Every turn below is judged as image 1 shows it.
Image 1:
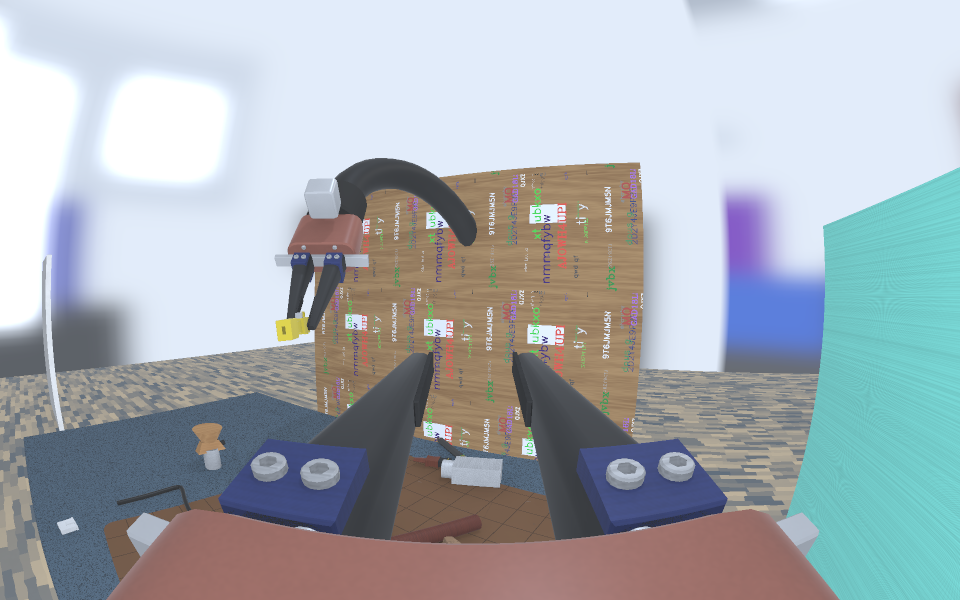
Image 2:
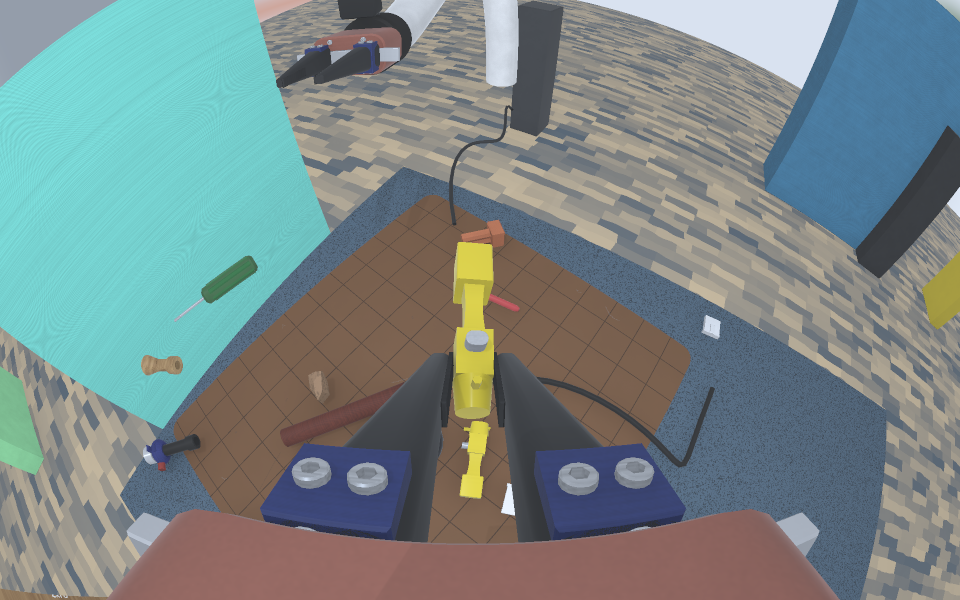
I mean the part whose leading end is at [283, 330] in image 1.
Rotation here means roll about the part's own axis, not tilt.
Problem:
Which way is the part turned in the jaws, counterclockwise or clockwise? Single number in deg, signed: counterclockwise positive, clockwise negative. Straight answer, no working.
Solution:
7.1
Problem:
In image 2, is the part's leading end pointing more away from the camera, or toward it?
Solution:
Away
